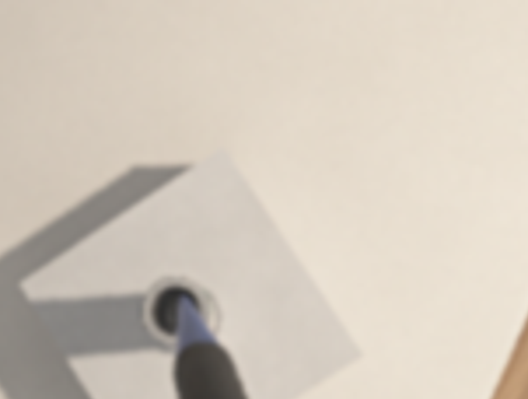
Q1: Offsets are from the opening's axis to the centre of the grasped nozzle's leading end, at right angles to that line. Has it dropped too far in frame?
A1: No

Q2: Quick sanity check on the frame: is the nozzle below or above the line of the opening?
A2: Above

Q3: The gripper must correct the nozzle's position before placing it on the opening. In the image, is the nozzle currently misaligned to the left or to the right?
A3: To the right

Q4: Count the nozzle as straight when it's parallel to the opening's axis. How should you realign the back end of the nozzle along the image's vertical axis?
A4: Tilt it up

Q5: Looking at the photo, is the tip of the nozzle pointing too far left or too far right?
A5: It's pointing too far left.

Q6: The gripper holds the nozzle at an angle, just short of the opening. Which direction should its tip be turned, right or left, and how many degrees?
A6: Right, 8 degrees
